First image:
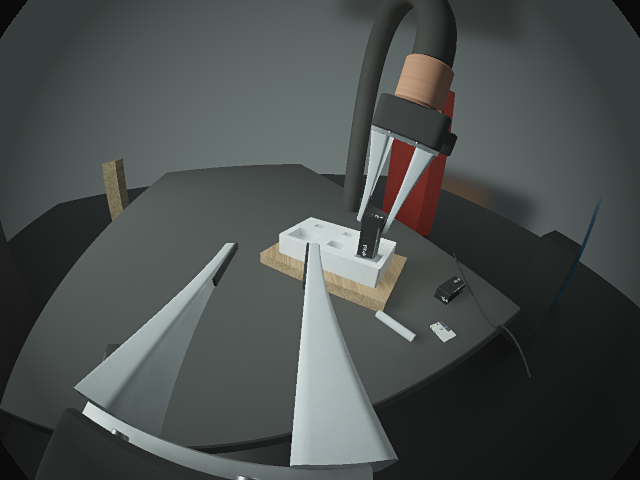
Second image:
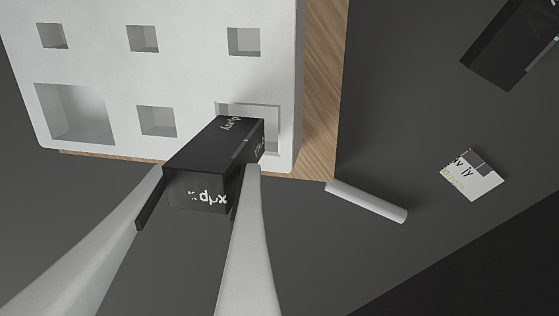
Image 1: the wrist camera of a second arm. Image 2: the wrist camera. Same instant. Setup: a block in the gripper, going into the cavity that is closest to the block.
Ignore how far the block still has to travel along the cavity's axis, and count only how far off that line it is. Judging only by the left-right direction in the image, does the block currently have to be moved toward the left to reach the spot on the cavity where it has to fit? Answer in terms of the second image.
No
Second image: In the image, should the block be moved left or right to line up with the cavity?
Right
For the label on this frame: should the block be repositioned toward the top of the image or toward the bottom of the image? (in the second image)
Top
